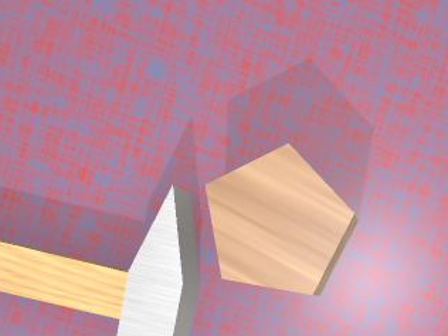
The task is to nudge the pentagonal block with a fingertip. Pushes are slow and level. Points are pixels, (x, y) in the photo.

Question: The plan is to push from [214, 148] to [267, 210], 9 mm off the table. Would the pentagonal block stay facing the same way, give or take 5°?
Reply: Yes.
